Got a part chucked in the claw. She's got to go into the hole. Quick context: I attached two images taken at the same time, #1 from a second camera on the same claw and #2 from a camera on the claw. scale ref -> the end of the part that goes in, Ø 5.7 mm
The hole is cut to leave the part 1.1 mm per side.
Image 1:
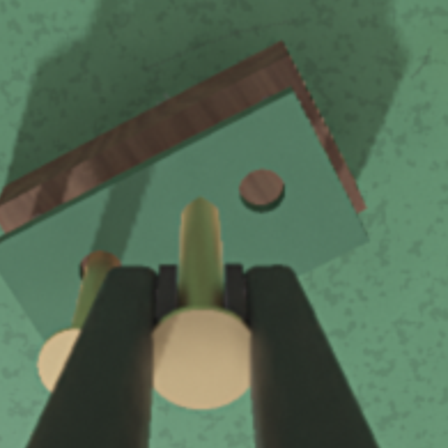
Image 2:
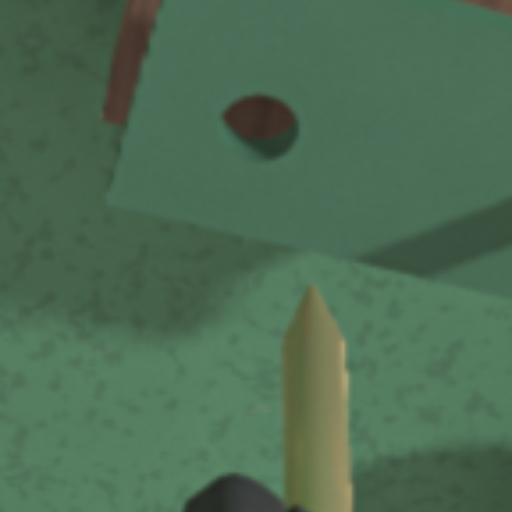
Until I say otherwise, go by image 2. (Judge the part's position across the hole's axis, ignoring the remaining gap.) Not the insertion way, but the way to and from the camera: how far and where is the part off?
9.7 mm too far from the camera
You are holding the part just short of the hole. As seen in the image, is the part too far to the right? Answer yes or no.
Yes
